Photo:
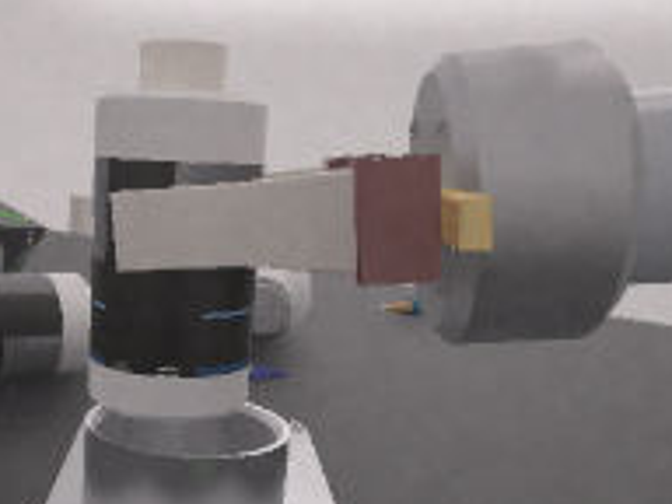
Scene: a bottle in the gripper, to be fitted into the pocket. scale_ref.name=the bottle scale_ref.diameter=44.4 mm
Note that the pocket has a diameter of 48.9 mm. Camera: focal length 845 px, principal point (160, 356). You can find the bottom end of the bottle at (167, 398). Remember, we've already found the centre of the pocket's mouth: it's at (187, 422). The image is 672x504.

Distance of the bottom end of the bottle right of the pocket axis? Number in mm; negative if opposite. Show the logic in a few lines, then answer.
Leading end at (167, 398), pocket at (187, 422)
Gap along the axis ≈ 4.6 mm
Pushed straight in, it lands at (167, 414)
Its miss has a component of 20.9 px left
Scale that way ≈ 3.59 px/mm
Offset = 20.9 / 3.59 = 5.8 mm
Answer: -5.8
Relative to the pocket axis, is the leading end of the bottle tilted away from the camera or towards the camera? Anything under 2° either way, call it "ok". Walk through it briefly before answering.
If it were straight, the bottle would be seen about 73° from end-on
It's seen about 73° from end-on
Its top leans 73 - 73 = 0°
Answer: ok
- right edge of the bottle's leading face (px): (239, 402)
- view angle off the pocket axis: 72°
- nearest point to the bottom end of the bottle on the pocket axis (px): (188, 406)
